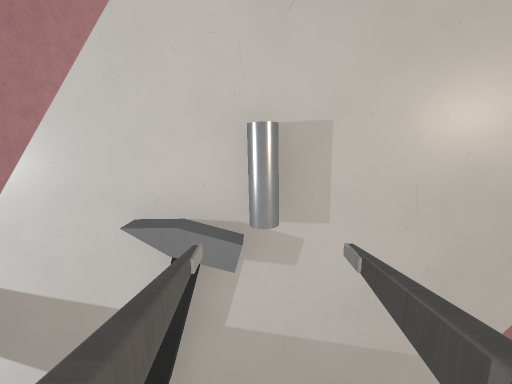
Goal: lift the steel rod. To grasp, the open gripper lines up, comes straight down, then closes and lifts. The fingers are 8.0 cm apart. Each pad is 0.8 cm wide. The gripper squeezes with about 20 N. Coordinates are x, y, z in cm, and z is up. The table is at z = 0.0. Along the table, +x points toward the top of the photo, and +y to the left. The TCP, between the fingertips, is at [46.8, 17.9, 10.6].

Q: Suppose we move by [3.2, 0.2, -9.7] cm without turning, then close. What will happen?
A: It's held firmly, and lifts cleanly.

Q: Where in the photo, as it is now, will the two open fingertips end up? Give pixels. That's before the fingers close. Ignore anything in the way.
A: [220, 174] and [305, 174]

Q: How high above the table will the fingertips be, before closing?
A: 0.9 cm
